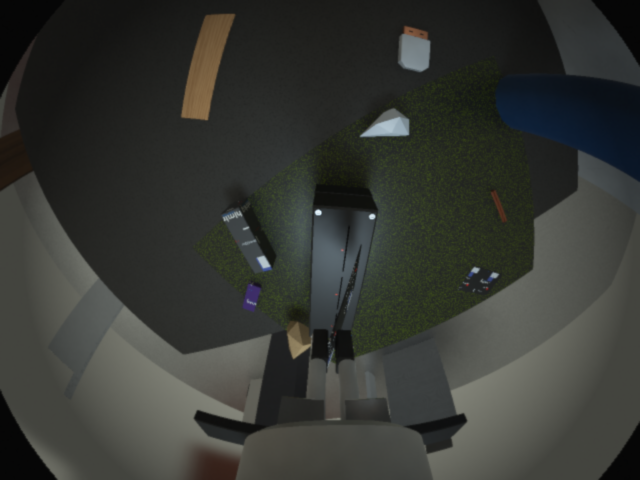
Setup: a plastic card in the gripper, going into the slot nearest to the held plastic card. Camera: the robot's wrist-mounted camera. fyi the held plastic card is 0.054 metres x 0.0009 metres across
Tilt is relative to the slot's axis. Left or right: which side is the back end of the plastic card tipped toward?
Left
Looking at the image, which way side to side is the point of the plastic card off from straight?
Right
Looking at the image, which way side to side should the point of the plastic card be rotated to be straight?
Left
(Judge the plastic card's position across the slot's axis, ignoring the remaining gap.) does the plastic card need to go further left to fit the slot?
yes
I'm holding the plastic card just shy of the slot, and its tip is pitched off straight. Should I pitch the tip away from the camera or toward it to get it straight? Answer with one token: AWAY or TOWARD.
AWAY
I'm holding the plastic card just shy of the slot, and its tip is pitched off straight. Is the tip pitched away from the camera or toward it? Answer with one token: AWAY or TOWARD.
TOWARD
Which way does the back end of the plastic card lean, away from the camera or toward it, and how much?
Away from the camera, 5 degrees.
